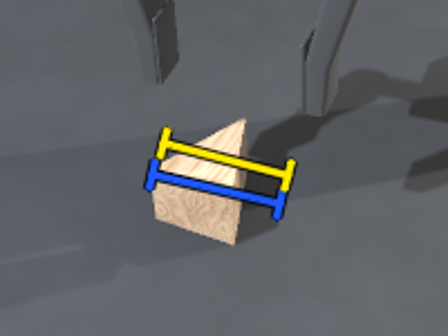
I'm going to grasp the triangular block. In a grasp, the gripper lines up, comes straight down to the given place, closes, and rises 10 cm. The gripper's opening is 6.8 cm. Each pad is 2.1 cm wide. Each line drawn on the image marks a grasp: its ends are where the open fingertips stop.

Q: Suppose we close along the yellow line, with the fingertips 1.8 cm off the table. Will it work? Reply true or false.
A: true
